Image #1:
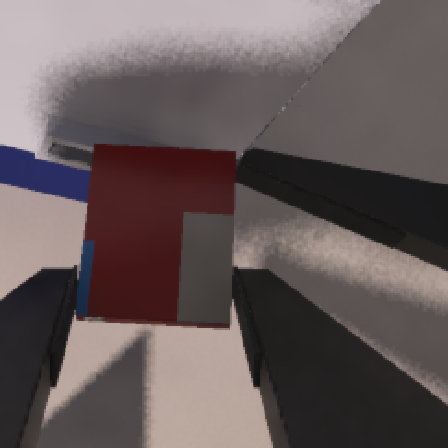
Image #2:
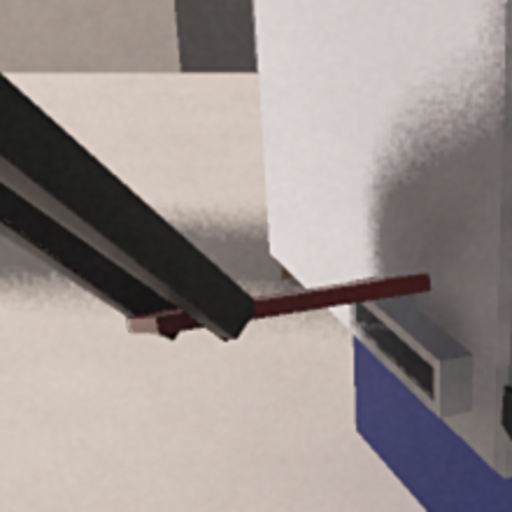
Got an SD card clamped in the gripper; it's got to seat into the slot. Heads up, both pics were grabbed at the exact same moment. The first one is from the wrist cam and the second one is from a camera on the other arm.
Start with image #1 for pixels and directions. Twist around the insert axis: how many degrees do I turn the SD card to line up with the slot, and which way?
21°, clockwise
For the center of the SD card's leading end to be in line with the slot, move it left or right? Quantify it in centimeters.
Left, 0.75 cm
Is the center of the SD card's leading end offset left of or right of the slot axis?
Right
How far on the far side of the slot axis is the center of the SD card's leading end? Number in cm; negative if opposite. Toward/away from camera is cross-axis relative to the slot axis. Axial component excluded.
-0.82
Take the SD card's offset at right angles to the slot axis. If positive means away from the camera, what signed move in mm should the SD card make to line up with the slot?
+8.2 mm
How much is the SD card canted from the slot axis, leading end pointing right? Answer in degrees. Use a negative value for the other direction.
1
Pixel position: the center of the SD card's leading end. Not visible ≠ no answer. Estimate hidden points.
(165, 150)
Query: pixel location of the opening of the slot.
(120, 166)
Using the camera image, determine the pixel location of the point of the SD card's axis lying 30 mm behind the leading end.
(153, 311)
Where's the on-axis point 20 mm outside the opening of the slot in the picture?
(113, 267)
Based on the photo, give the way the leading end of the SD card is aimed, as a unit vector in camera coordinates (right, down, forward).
[0.06, -0.90, 0.43]
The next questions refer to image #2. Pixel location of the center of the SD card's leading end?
(394, 285)
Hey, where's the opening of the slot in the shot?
(390, 345)
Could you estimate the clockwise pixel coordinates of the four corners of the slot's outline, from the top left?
(353, 298), (433, 369), (433, 398), (354, 323)
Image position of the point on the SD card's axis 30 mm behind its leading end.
(157, 323)
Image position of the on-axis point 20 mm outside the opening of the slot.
(245, 373)
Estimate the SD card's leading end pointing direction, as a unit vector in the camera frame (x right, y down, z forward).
[0.96, -0.17, 0.21]
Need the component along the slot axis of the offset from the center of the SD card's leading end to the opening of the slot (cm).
0.14 cm
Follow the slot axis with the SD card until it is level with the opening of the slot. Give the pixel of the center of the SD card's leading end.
(404, 283)
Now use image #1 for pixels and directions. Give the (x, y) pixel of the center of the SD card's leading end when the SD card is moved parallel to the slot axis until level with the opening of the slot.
(165, 143)
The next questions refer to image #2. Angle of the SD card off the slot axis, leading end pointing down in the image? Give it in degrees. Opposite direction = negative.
1
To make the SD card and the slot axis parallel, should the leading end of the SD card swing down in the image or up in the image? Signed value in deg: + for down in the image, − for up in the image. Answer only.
-1
